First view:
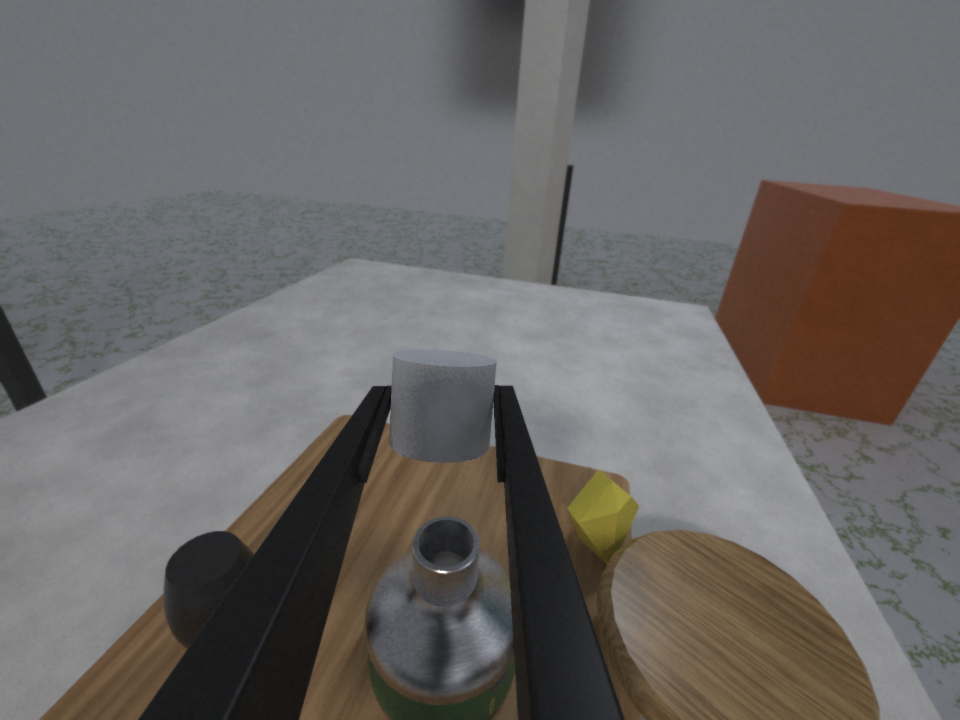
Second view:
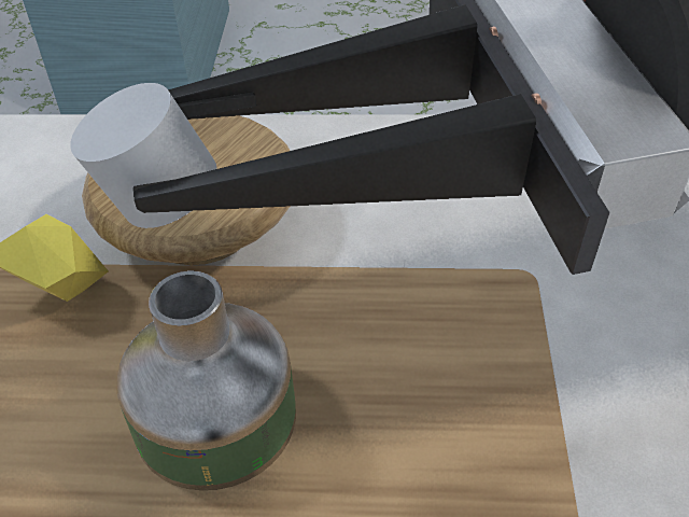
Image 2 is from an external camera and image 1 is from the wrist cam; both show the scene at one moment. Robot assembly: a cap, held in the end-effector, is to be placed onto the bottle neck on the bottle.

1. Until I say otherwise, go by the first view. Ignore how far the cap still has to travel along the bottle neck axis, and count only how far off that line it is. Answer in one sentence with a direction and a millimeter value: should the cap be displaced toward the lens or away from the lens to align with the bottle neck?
It should be displaced 3 mm away from the lens.

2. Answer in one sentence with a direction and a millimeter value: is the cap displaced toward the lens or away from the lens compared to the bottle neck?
It is displaced 3 mm toward the lens.

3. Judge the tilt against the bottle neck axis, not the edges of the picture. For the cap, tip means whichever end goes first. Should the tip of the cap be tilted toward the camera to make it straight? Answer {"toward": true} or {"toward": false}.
{"toward": false}

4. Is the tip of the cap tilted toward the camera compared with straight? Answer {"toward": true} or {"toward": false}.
{"toward": true}

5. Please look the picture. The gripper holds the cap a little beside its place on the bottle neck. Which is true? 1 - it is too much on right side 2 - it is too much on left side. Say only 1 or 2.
2

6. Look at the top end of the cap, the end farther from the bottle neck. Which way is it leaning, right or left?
Right

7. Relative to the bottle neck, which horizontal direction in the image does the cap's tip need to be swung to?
Right
